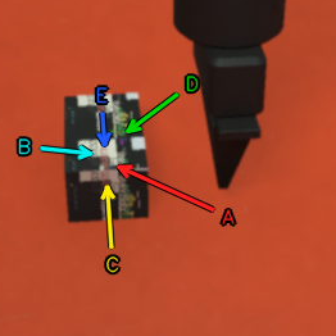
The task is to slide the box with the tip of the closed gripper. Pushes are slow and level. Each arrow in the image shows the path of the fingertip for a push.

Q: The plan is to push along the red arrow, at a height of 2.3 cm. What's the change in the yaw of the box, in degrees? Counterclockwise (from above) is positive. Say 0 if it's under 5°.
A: -14
